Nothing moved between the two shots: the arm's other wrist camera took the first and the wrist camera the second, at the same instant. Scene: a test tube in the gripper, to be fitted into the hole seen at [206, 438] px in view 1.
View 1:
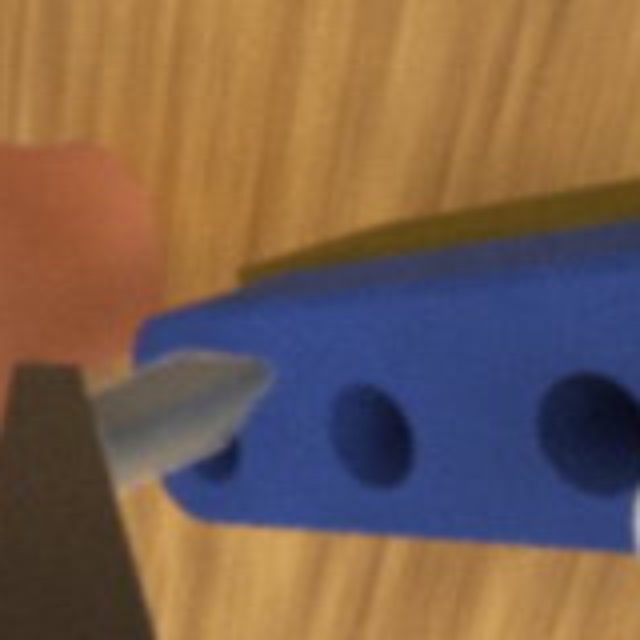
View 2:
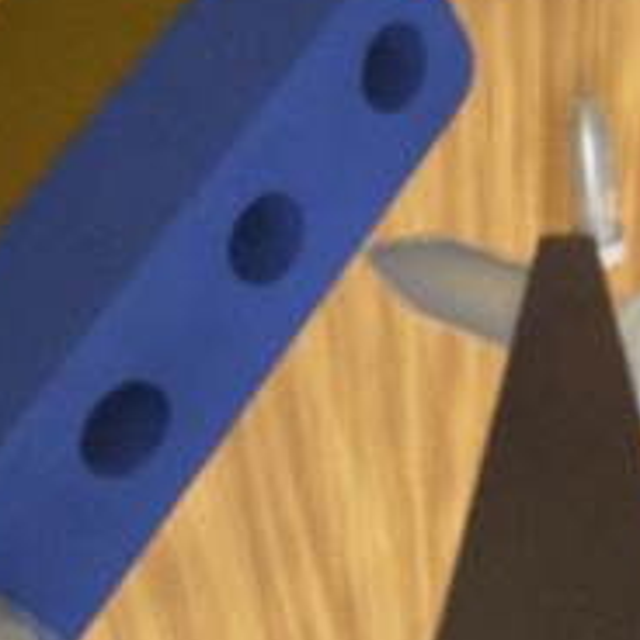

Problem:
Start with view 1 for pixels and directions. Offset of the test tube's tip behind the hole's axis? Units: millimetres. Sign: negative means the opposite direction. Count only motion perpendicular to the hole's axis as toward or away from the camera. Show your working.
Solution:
View 1: tip at [266, 370], hole at [206, 438]
View 2: tip at [371, 253], hole at [395, 68]
Let g be the gap along the axis, d the offset away from view 1's camera, and s the offset downward in view 1
s ≈ -4.6 mm
In view 1 it looks -8.4 mm out along the axis: 0.79 g + 0.61 d + 0.01 s = -8.4
In view 2 it looks 22.1 mm across the axis (down is positive): -0.96 d - 0.29 s = 22.1
Solving: g = 6.1 mm, d = -21.6 mm
Answer: -21.6

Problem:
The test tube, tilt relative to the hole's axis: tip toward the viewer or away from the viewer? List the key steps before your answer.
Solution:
If it were straight, the test tube would be seen about 49° from end-on
It's seen about 51° from end-on
Its rear end leans 51 - 49 = 2° away from the viewer, so its tip points toward the viewer
Answer: toward

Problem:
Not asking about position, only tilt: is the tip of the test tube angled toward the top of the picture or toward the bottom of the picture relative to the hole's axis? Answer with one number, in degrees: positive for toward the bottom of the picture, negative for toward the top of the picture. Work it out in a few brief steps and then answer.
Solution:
Tip at [266, 370]
20 mm back along its center line: [118, 434]
If it were straight, that would be at [119, 426]
The difference has a component of 7.6 px toward the bottom of the picture
At about 10.23 px/mm, that's 7.6 / 10.23 = 0.7 mm
Its rear end leans asin(0.7 / 20) = 2° that way, so its tip points toward the top of the picture
Answer: -2

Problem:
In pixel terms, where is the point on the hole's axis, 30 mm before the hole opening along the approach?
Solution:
[3, 518]

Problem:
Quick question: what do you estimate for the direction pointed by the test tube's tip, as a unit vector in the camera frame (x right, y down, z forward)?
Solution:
[0.80, -0.35, 0.48]

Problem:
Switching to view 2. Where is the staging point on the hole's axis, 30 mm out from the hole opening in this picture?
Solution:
[595, 132]

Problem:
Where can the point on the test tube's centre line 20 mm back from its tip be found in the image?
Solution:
[499, 300]

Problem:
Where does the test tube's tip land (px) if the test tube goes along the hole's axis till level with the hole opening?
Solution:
[335, 237]

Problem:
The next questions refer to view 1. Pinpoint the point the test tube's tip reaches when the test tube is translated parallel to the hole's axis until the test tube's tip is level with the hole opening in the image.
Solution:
[307, 355]

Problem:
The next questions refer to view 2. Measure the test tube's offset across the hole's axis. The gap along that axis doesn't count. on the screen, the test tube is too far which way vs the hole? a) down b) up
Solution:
a

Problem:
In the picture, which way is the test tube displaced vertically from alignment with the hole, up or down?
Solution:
Down
